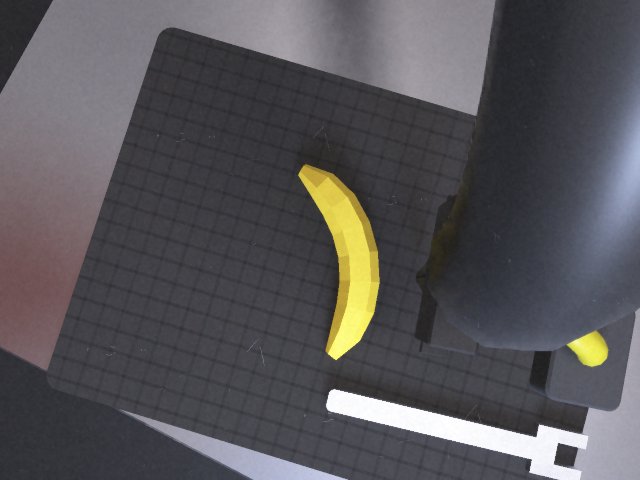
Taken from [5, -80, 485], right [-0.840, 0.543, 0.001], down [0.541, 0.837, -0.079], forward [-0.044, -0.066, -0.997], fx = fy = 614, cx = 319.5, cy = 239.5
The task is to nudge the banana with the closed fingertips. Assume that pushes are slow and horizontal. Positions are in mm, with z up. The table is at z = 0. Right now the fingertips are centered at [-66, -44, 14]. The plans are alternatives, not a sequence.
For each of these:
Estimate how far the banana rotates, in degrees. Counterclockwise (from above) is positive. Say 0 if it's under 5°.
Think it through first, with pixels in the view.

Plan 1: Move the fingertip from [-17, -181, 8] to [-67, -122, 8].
Center of mass: [348, 256]
Path: [272, 165] to [366, 193]
Looking along the push, its line passes 51 mm left of the center of mass.
Pushing on the left turns it clockwise.
Answer: -34

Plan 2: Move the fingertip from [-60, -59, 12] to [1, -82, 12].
Center of mass: [348, 256]
Path: [404, 264] to [321, 283]
Looking along the push, its line passes 16 mm left of the center of mass.
Pushing on the left turns it clockwise.
Answer: -38

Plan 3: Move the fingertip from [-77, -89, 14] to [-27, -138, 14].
Center of mass: [348, 256]
Path: [402, 221] to [313, 203]
Looking along the push, its line passes 34 mm right of the center of mass.
Pushing on the right turns it counterclockwise.
Answer: 26
